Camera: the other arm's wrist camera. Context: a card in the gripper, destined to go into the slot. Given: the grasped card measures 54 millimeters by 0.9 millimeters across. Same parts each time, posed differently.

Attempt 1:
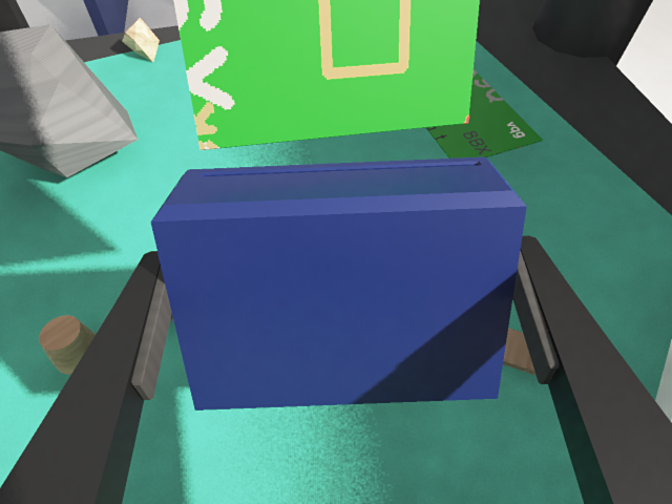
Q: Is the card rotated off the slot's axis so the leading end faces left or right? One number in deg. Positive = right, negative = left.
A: 0
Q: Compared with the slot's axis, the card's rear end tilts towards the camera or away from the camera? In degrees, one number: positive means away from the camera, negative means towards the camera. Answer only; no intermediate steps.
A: -1
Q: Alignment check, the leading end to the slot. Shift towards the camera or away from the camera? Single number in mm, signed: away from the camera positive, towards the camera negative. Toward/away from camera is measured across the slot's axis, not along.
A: -3
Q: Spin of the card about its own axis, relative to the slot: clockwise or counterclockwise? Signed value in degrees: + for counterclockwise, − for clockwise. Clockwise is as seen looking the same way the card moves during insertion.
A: 11
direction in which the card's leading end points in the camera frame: [0.04, 0.86, 0.50]

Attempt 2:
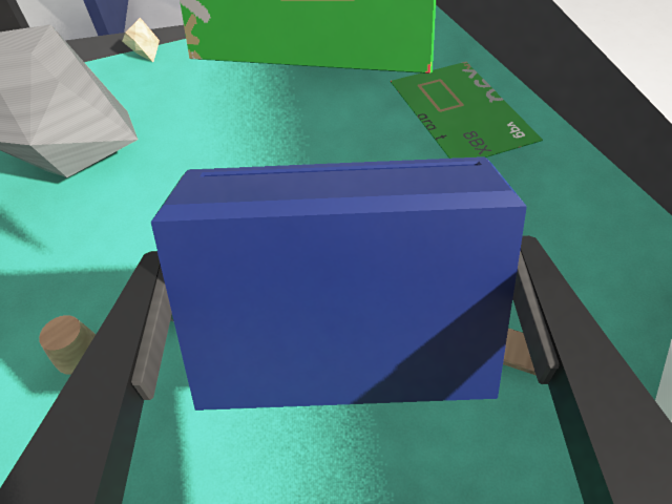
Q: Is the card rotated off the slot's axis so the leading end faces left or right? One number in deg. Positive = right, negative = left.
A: 0
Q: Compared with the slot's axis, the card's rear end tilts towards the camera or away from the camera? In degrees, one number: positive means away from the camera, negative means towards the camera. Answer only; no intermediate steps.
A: 0
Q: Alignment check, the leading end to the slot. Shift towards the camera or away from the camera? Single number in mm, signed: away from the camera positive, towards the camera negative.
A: -6
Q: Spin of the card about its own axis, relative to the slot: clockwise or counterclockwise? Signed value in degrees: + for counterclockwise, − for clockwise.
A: -30
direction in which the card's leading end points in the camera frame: [0.04, 0.87, 0.49]
